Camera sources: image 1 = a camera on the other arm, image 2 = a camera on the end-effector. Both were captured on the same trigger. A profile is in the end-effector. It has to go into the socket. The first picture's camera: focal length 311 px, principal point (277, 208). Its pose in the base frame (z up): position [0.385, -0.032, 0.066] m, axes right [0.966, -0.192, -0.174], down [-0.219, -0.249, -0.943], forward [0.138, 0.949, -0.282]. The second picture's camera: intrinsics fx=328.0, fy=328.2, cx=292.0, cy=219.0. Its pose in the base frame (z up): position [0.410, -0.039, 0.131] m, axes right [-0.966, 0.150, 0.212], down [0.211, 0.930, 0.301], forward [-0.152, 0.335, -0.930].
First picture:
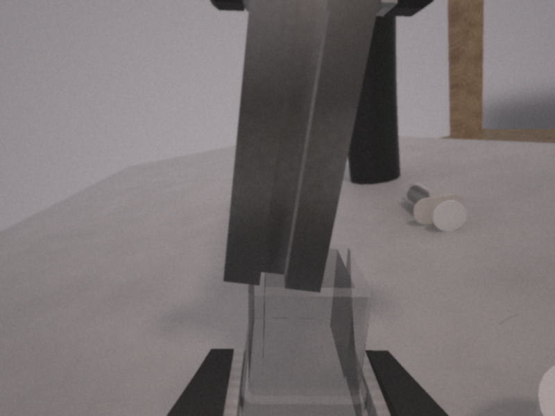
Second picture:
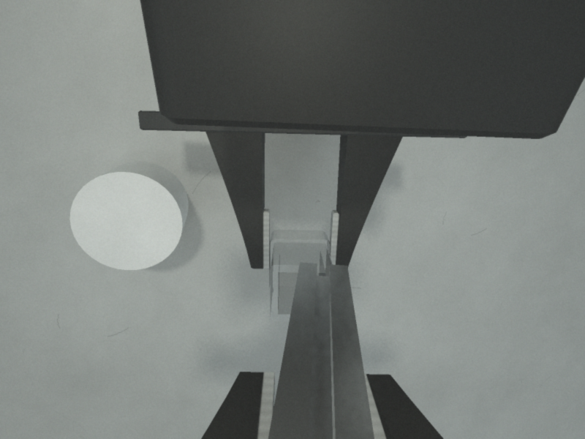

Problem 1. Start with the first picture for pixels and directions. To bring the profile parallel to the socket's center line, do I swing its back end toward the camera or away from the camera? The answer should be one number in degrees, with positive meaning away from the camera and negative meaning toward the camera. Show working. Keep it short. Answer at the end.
If it were straight, the profile would be seen about 62° from end-on
It's seen about 63° from end-on
Its back end leans 63 - 62 = 1° away from the camera, so its leading end points toward the camera
Final answer: -1
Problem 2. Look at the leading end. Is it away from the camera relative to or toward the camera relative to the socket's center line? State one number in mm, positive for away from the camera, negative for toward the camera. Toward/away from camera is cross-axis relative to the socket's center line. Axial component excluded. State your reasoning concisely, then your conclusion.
The first picture: leading end at (272, 264), socket at (305, 265)
The second picture: leading end at (322, 285), socket at (301, 293)
Let g be the gap along the axis, d the offset away from the first picture's camera, and s the offset to the right in the first picture
s ≈ -6.1 mm
In the first picture it looks -0.2 mm out along the axis: 0.88 g + 0.47 d + 0.03 s = -0.2
In the second picture it looks -2.2 mm out along the axis: 0.49 g + 0.86 d - 0.15 s = -2.2
Solving: g = 2.8 mm, d = -5.2 mm
Final answer: -5.2
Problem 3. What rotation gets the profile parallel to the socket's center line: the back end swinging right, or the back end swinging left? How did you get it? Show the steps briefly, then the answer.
Leading end at (272, 264)
30 mm back along its center line: (298, 83)
If it were straight, that would be at (276, 81)
The difference has a component of 21.8 px right
At about 6.79 px/mm, that's 21.8 / 6.79 = 3.2 mm
Its back end leans asin(3.2 / 30) = 6° that way, so its leading end points left
Final answer: left
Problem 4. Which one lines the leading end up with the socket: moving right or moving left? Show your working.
Leading end at (272, 264), socket at (305, 265)
Gap along the axis ≈ 2.7 mm
Pushed straight in, it lands at (272, 277)
Its miss has a component of 32.5 px left
Scale that way ≈ 5.37 px/mm
Offset = 32.5 / 5.37 = 6.1 mm
Final answer: right
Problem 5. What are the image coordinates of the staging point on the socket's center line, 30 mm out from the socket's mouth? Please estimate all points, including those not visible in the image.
(315, 102)
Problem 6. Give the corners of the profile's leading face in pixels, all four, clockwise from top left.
(235, 241), (309, 250), (320, 292), (223, 281)
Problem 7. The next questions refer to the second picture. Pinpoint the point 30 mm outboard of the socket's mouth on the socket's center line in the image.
(306, 354)
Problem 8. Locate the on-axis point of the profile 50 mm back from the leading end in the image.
(319, 419)
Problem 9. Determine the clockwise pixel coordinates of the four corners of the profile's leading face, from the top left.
(299, 262), (347, 265), (343, 307), (298, 304)
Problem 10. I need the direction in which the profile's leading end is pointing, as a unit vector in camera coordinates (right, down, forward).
[0.09, -0.28, 0.95]
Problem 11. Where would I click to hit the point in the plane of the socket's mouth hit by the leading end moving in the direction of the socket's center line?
(321, 281)
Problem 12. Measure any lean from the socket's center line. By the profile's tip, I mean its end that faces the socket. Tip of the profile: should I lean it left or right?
Left.
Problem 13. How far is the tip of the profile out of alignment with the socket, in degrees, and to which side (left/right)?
6 degrees, right
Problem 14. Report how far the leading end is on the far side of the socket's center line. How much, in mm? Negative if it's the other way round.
-3.6
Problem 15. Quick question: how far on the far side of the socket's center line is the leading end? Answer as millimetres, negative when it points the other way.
-3.6
